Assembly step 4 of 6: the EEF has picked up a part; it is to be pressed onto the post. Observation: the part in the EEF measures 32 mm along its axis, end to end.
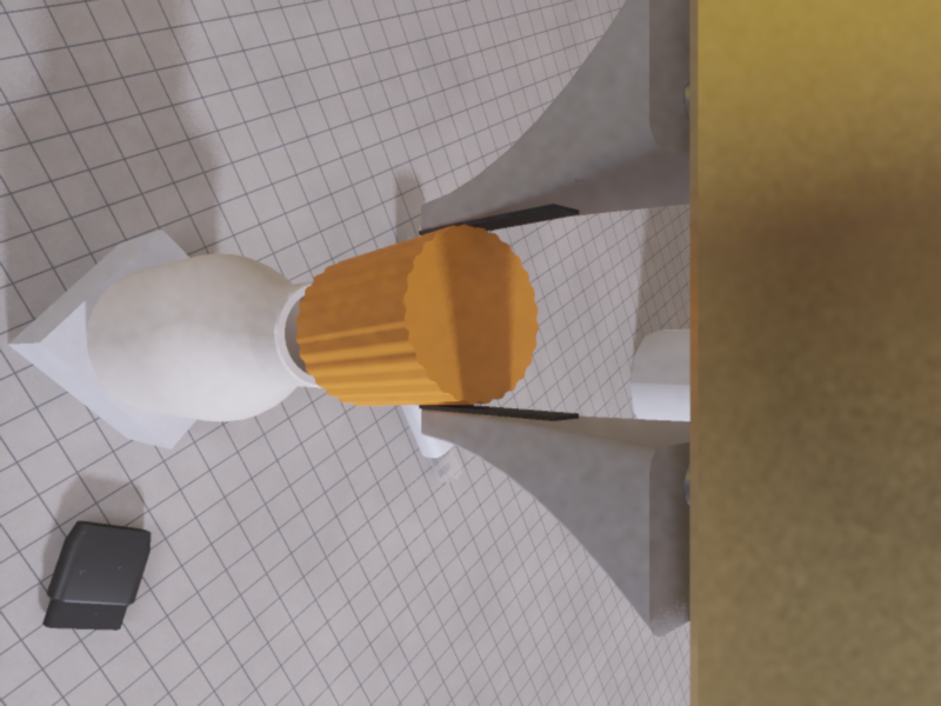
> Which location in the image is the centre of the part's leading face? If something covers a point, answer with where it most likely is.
[362, 332]
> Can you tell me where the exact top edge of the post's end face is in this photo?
[321, 282]
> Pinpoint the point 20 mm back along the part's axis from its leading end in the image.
[429, 321]
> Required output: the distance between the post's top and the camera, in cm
14.3 cm
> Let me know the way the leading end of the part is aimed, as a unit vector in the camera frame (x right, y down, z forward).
[-0.66, 0.06, 0.75]
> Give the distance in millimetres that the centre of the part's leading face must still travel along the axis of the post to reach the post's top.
16.5 mm
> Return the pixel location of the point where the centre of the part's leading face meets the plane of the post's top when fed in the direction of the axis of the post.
[314, 334]
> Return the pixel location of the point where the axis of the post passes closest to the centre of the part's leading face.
[372, 332]
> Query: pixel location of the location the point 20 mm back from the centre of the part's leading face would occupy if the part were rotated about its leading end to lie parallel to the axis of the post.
[435, 329]
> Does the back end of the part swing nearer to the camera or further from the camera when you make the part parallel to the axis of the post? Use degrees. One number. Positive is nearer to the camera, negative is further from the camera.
-3
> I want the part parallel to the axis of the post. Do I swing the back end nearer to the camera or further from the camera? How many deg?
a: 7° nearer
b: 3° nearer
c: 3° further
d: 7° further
c
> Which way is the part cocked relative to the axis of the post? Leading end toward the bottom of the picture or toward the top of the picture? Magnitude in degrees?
4° down
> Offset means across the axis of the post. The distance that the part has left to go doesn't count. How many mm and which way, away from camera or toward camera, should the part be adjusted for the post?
2.3 mm away from the camera.
